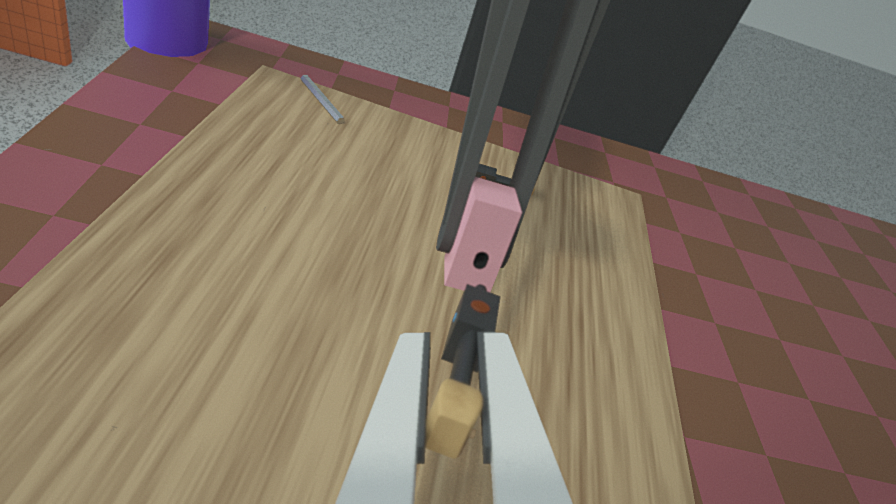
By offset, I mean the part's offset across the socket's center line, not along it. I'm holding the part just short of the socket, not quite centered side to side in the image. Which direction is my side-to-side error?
Leftward.
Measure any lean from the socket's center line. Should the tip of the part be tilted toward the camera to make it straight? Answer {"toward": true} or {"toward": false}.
{"toward": true}
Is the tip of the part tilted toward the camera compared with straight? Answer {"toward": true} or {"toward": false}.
{"toward": false}
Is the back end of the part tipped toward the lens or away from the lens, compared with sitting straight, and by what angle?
Toward the lens, 3.9°
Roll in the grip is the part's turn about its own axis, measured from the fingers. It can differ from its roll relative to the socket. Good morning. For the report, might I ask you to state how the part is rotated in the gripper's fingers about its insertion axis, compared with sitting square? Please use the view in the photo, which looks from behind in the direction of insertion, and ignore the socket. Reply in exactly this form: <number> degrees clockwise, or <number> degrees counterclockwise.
19.1 degrees clockwise
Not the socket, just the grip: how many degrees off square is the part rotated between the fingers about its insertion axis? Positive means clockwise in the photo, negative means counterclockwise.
19.1°
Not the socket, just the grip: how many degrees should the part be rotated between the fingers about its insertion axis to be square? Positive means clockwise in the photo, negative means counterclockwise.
-19.1°
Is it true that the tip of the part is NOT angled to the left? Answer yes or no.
yes
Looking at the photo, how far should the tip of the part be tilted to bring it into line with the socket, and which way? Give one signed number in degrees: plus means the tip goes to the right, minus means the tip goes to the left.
-8.5°
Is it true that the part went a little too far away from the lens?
Yes
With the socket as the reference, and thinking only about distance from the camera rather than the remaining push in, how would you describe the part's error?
Further from the camera than the target
